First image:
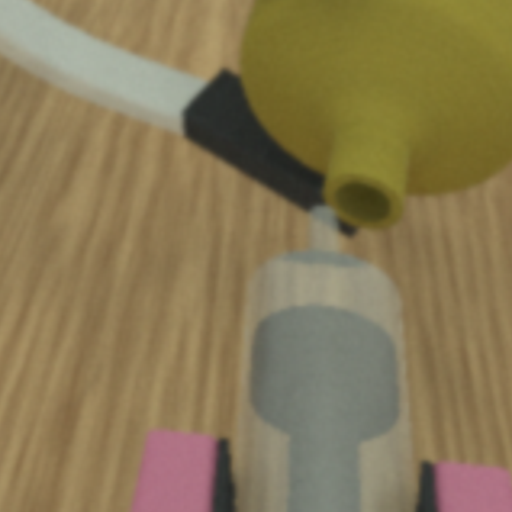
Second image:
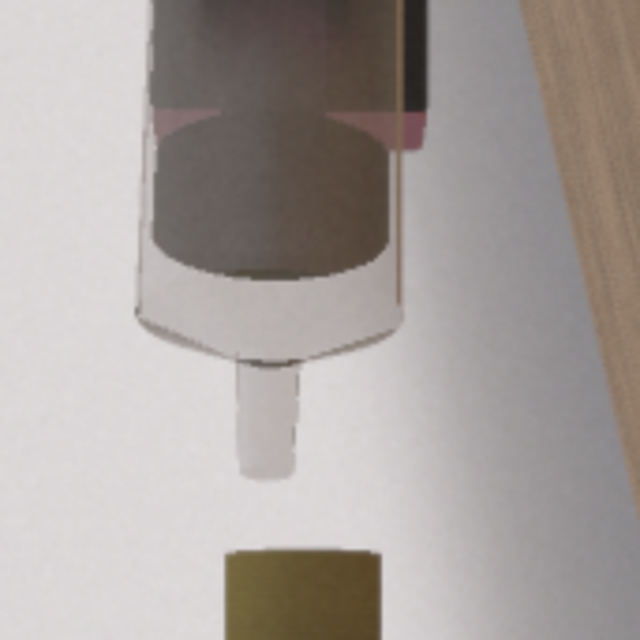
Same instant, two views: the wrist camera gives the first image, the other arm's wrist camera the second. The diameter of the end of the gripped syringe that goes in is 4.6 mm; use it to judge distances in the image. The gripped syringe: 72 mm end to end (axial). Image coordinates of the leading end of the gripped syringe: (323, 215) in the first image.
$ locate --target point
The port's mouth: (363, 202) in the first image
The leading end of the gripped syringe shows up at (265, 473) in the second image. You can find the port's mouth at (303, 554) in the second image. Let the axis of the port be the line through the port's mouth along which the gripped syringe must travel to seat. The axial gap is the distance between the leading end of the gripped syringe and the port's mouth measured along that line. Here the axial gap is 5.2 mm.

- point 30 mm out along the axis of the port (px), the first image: (328, 433)
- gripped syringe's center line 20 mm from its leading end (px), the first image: (323, 371)
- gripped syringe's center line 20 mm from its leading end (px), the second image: (271, 205)
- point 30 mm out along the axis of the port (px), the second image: (303, 141)
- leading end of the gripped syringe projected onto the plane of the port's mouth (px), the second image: (265, 549)
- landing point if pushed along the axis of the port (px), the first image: (329, 182)
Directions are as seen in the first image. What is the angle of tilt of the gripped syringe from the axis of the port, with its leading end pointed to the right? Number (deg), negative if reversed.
-10
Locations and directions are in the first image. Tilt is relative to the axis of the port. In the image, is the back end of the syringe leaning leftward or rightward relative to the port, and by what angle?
Rightward, 10°
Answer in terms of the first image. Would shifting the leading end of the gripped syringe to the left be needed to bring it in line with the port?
no
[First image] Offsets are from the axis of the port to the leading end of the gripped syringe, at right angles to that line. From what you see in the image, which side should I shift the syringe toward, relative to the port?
The right
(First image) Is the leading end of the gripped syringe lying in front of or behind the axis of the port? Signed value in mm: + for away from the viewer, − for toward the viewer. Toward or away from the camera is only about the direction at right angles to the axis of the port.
-2.1
